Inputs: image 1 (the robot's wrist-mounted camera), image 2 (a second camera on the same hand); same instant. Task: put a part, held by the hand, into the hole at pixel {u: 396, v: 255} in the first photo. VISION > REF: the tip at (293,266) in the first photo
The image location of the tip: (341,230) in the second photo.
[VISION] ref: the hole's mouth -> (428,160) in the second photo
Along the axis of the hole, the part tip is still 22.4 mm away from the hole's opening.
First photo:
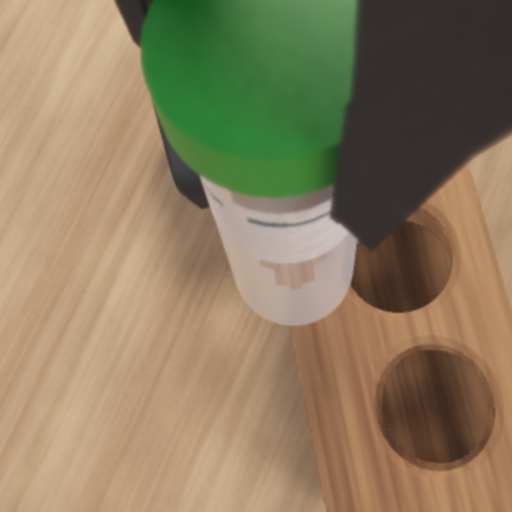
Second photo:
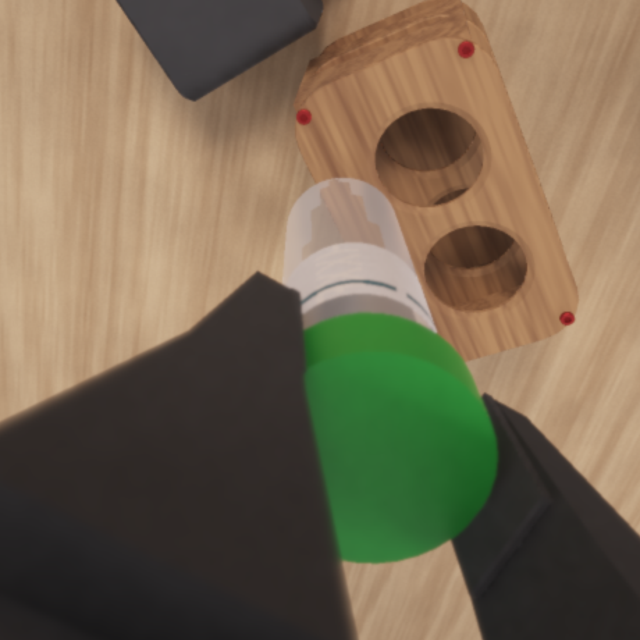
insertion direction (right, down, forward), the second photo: [0.15, -0.48, 0.86]
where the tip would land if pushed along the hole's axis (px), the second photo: (347,194)

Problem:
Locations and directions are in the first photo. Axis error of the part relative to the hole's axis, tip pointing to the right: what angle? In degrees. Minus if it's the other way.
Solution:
-8

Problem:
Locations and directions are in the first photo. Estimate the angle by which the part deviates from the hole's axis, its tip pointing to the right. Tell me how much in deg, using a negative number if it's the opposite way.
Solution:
-8
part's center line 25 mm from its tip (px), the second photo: (346,264)
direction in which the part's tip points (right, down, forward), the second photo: [0.05, -0.34, 0.94]
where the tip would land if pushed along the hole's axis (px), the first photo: (307,278)
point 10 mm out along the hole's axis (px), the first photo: (394,248)
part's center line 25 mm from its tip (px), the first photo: (290,233)

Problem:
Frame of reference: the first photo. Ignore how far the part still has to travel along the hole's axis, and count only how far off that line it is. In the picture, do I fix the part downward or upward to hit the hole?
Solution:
Fix it upward in the picture.

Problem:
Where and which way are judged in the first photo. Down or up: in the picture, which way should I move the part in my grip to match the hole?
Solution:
up
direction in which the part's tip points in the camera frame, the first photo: [0.05, 0.49, 0.87]

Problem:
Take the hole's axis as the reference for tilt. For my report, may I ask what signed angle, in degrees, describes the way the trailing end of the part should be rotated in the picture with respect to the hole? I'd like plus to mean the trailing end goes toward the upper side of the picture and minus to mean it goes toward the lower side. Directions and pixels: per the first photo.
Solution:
-8°

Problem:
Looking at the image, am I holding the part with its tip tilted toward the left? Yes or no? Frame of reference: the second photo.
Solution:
Yes

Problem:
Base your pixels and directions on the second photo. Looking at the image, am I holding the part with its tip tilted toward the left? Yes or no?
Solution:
Yes
